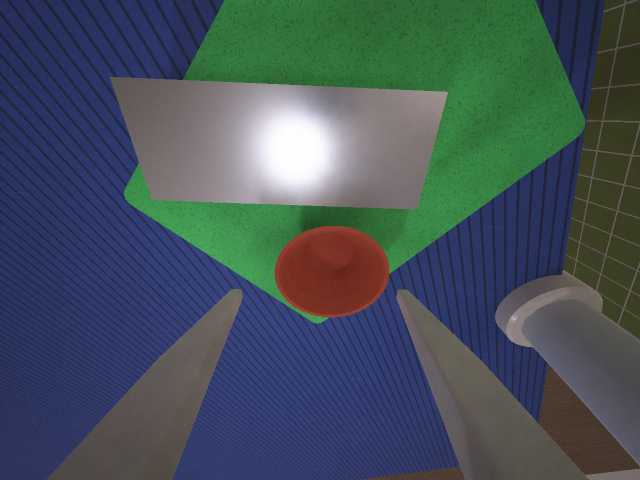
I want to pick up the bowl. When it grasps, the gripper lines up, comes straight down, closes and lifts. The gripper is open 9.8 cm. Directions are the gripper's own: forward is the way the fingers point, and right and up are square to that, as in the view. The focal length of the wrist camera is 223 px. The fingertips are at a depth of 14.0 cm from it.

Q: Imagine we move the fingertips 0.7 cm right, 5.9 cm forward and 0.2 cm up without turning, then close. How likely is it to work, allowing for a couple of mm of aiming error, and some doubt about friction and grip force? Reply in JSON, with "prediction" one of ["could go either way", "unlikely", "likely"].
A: {"prediction": "likely"}
